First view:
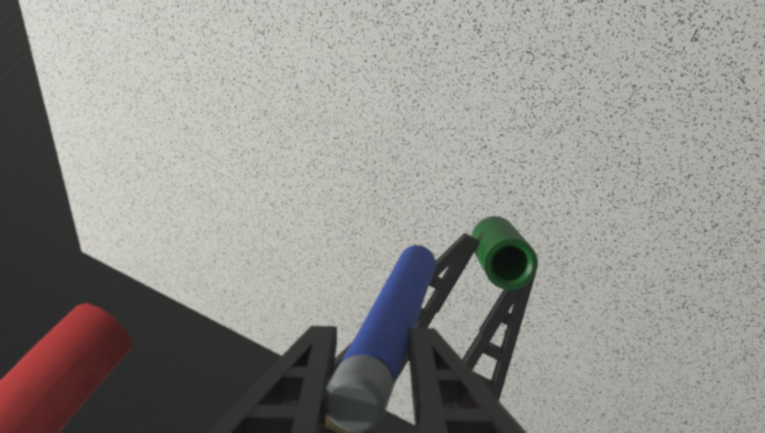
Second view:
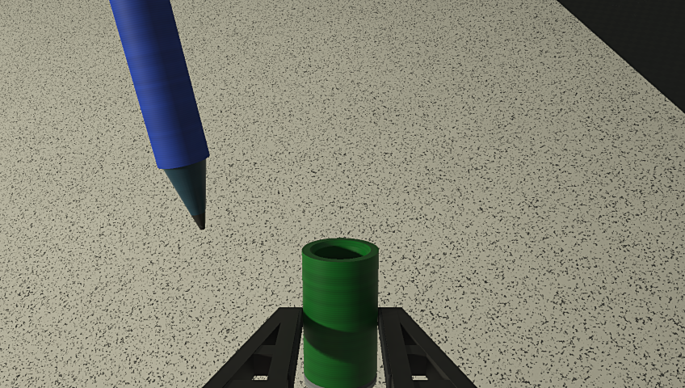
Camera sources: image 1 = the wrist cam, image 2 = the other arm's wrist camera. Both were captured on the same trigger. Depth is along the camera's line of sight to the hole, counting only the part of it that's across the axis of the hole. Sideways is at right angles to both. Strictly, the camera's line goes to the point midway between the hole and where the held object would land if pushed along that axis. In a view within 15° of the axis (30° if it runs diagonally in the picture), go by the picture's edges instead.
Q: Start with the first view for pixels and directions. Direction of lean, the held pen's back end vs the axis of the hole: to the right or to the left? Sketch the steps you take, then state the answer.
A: Leading end at (423, 248)
50 mm back along its center line: (395, 311)
If it were straight, that would be at (442, 313)
The difference has a component of 40.7 px to the left
At about 4.64 px/mm, that's 40.7 / 4.64 = 8.8 mm
Its back end leans asin(8.8 / 50) = 10° that way, so its leading end points to the right
Final answer: left

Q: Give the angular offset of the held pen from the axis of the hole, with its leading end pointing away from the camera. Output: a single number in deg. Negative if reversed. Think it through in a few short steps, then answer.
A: Leading end at (423, 248)
50 mm back along its center line: (395, 311)
If it were straight, that would be at (442, 313)
The difference has a component of 20.5 px nearer to the camera
At about 4.4 px/mm, that's 20.5 / 4.4 = 4.7 mm
Its back end leans asin(4.7 / 50) = 5° that way, so its leading end points further from the camera
Final answer: 5

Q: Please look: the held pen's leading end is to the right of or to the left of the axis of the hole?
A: left

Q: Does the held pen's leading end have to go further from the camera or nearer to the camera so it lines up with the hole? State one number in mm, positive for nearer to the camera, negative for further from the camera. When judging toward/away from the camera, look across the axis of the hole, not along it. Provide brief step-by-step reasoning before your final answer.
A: The first view: leading end at (423, 248), hole at (511, 264)
The second view: leading end at (202, 229), hole at (340, 249)
Let g be the gap along the axis, d the offset away from the first view's camera, and s the offset to the right in the first view
s ≈ -20.9 mm
In the first view it looks -17.6 mm out along the axis: 0.36 g + 0.92 d + 0.13 s = -17.6
In the second view it looks 4.0 mm out along the axis: 0.95 g - 0.18 d + 0.26 s = 4.0
Solving: g = 6.4 mm, d = -18.7 mm
Final answer: -18.7
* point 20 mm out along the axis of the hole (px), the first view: (526, 287)
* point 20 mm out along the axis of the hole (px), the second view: (340, 155)
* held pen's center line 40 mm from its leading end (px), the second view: (145, 21)
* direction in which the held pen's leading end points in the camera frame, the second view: [0.18, 0.94, 0.31]
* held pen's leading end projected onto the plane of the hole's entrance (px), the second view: (204, 259)
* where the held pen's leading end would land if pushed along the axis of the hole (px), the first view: (422, 242)
